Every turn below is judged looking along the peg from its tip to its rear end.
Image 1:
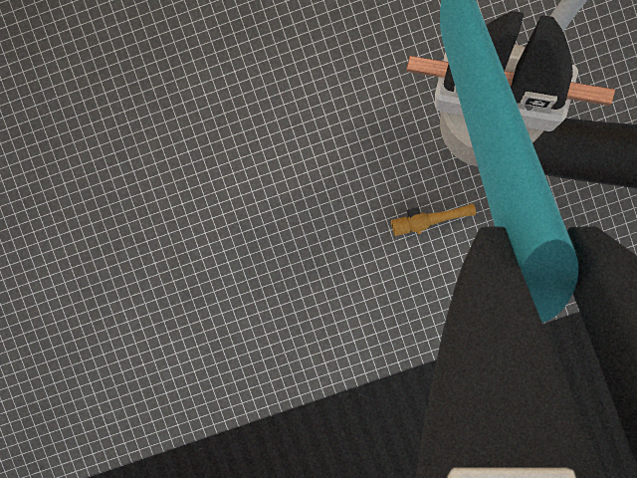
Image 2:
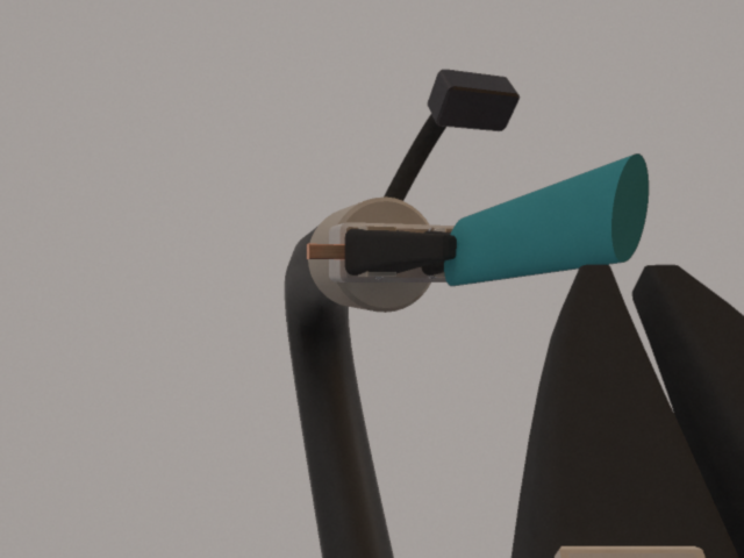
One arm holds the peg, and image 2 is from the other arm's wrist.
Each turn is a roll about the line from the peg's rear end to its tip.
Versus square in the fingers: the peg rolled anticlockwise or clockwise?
clockwise

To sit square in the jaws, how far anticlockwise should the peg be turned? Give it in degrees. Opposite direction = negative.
+15
